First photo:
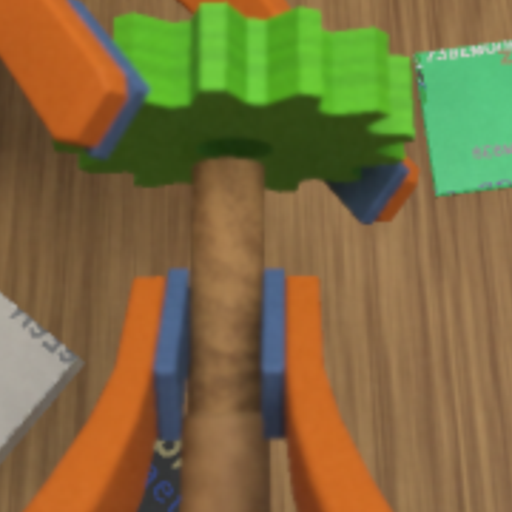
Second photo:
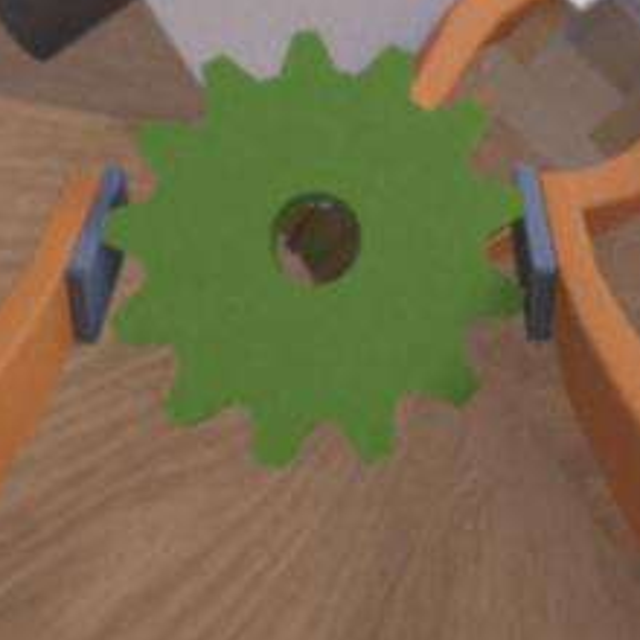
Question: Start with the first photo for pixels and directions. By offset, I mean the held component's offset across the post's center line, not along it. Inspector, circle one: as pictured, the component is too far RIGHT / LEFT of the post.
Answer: Right
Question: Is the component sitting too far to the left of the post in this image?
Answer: No
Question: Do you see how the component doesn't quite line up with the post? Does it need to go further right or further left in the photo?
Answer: It needs to go further left.
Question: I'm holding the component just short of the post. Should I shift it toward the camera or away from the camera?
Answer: I should shift it toward the camera.
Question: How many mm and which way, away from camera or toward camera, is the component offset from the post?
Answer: 1.6 mm away from the camera.
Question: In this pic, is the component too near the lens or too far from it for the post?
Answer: Too far
